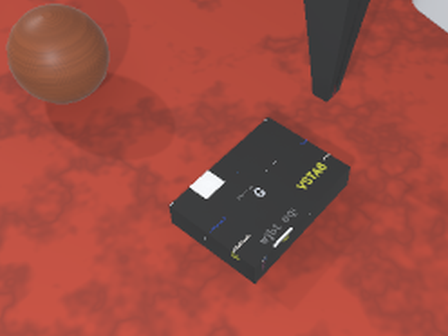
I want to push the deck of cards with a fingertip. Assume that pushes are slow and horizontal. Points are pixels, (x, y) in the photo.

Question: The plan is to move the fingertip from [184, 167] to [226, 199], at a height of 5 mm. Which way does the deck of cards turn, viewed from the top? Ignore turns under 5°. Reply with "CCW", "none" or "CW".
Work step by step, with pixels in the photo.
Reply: In the photo, it goes mostly right.
The center of mass is at [262, 194]. Projected to the push's height, it's at [261, 198].
The push's line passes below the center of mass.
Pushing right, below the center of mass, turns it counterclockwise.
Answer: CCW
